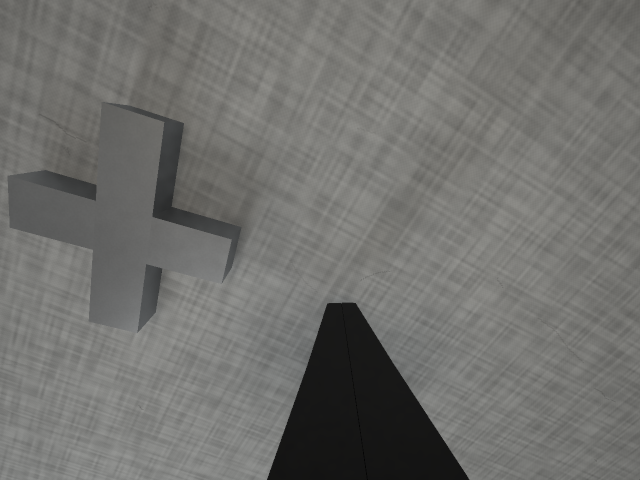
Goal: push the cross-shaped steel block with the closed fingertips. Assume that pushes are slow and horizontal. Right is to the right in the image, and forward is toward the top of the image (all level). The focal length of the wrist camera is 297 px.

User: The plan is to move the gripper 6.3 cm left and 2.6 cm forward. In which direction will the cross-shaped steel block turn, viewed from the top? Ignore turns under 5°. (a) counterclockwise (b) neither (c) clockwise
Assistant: b

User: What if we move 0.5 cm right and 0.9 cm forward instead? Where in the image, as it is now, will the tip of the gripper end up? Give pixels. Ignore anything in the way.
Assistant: [352, 289]

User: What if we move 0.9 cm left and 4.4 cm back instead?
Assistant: [322, 378]

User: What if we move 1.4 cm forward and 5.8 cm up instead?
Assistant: [358, 379]
